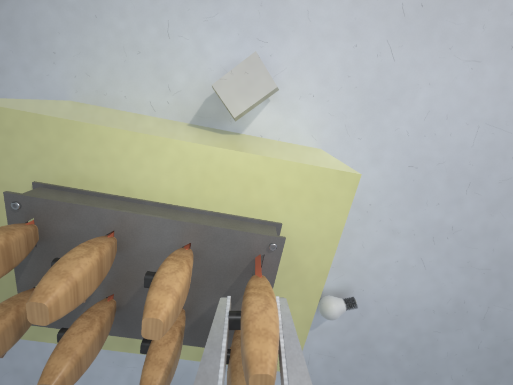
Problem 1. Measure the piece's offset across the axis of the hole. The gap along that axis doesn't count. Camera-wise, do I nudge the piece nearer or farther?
farther
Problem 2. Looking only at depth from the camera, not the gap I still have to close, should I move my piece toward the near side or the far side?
Toward the far side.
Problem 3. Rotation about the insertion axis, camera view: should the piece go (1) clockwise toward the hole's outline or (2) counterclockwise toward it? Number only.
1
